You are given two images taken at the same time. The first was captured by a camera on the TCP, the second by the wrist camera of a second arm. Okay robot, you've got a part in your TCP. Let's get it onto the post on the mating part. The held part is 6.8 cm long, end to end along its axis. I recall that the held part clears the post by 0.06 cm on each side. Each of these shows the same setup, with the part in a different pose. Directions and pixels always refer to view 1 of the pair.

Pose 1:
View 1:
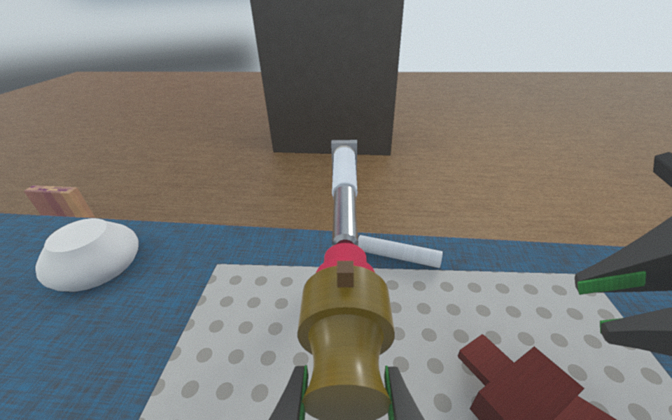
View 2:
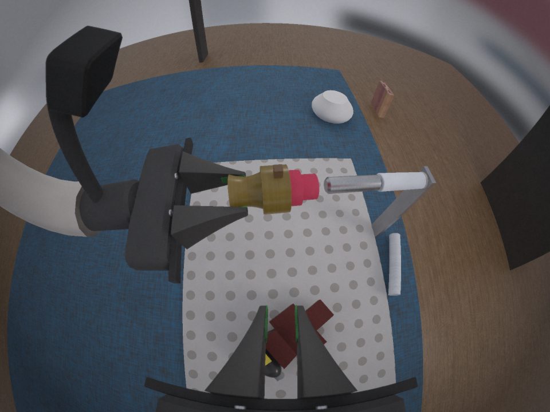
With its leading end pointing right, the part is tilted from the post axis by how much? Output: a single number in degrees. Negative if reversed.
0

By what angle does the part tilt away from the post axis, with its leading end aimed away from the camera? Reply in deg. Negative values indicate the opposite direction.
0

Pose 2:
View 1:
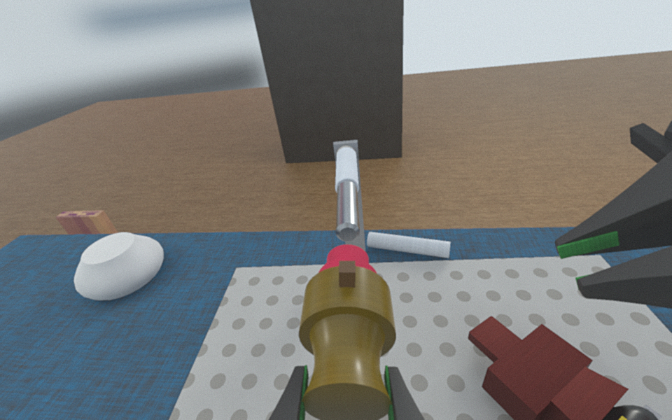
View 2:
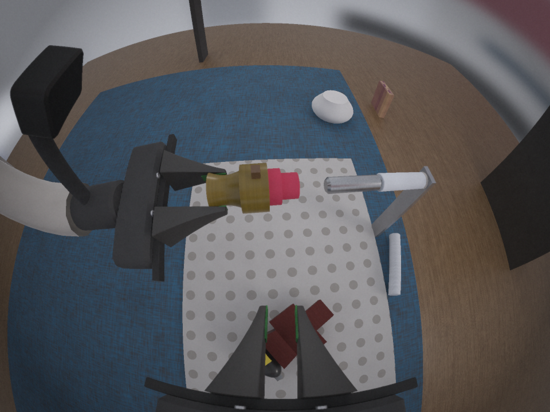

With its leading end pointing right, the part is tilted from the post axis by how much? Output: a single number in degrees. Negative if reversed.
+1

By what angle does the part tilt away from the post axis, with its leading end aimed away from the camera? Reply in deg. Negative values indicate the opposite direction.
0

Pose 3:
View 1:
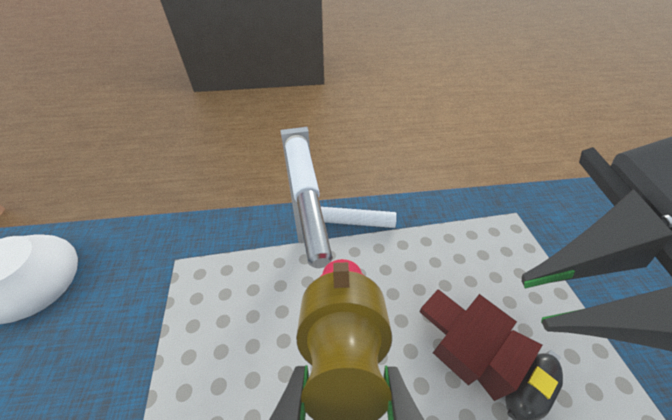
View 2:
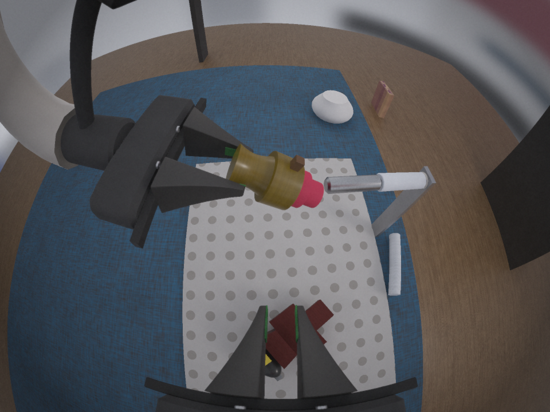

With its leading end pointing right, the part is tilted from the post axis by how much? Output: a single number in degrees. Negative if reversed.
+8

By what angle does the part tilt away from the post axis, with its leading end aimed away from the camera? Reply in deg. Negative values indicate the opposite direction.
+27

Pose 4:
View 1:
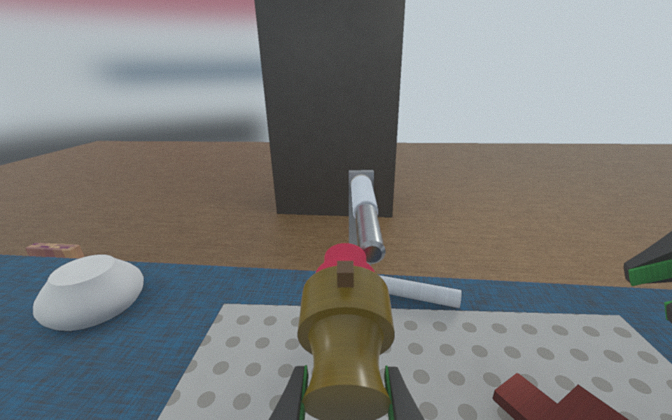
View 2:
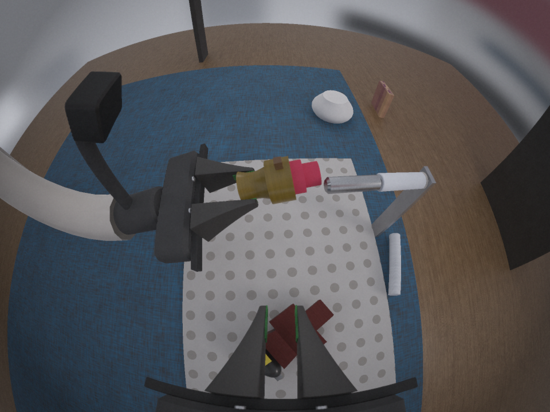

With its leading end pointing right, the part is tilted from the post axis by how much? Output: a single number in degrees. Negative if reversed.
+1

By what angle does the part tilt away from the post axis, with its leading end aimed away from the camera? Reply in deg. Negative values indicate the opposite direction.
-12
